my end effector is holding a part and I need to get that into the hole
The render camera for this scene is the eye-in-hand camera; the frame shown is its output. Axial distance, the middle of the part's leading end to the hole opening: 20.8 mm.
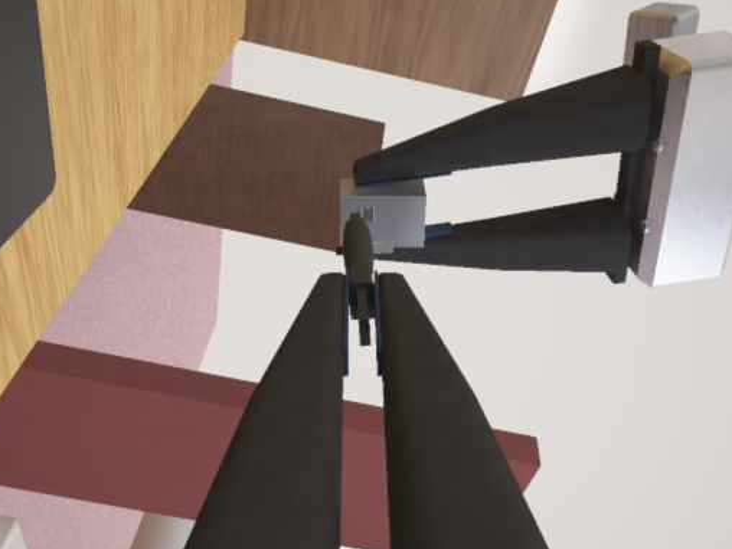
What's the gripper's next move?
Tilt the part's tail end 2° left, pivoting on its leading end. Turn it 3° clockwise, as seen from its tail end. Shift the part 4.4 mm right and 9.4 mm farther from the camera. Then slide it straight in.
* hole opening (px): x=367, y=214
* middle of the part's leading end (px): x=355, y=218
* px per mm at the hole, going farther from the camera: 2.4
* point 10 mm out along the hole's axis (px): x=368, y=227
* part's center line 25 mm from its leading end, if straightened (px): x=355, y=256
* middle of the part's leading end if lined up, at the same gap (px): x=368, y=242
